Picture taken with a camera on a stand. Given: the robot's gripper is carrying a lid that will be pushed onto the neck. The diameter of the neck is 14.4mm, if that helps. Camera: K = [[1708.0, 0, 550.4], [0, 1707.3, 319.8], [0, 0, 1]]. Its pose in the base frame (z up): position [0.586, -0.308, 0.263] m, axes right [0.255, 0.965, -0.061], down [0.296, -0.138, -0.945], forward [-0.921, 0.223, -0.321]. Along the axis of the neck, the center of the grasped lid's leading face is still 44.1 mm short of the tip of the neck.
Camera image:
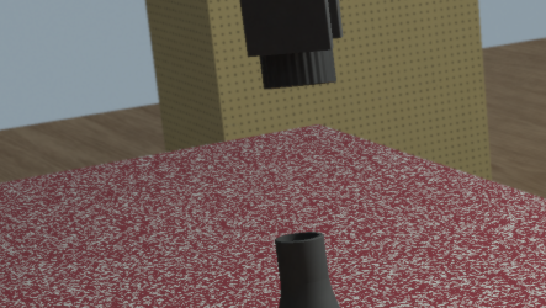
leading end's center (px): [300, 85]
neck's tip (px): [299, 236]
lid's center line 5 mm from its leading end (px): [298, 68]
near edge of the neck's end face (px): [299, 241]
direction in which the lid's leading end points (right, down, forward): [0.11, 0.99, 0.13]
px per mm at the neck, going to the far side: 0.6
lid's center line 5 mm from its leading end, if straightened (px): [298, 68]
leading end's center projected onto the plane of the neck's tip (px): [318, 234]
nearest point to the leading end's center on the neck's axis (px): [280, 87]

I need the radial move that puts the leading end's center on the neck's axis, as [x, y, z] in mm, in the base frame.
[-1.0, -5.7, -0.1]

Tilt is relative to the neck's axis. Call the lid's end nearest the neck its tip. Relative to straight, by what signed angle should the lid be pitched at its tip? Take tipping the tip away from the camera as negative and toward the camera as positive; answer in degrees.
-7°

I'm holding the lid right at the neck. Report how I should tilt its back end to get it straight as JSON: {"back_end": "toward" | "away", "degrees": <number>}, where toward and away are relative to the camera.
{"back_end": "toward", "degrees": 7}

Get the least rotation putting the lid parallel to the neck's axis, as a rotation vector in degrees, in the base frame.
[1, 7, 0]

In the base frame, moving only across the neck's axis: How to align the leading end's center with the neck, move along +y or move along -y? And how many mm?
5.7 mm -y
